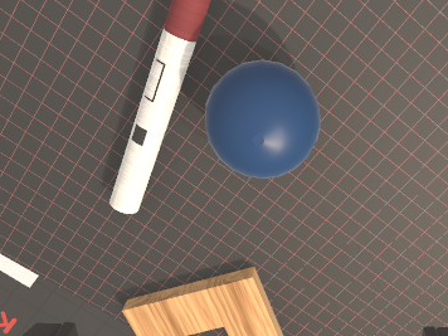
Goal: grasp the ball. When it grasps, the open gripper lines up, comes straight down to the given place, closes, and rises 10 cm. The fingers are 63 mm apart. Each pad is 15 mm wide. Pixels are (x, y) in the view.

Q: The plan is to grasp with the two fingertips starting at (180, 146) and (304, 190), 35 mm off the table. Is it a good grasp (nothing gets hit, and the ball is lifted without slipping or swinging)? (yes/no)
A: no
